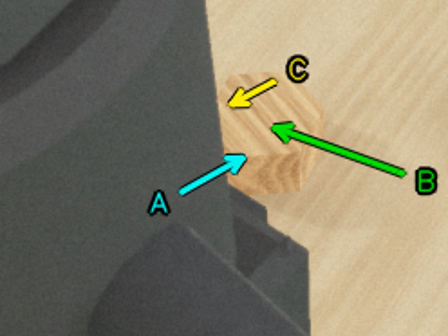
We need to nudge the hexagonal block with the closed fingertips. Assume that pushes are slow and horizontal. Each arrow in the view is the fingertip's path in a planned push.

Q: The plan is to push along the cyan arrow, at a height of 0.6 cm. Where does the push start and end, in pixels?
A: From (181, 191) to (242, 157)

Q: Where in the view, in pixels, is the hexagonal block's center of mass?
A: (265, 133)

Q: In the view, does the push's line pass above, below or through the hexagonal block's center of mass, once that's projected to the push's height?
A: Through it

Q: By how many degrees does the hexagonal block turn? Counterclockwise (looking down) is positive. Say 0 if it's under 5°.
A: 0
